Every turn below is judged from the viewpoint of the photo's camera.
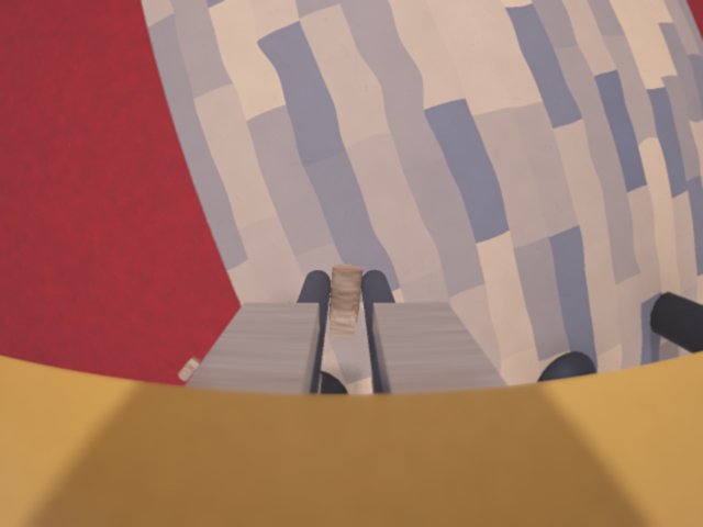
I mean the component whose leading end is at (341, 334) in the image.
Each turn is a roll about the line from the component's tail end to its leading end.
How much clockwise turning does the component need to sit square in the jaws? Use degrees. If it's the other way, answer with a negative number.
-4
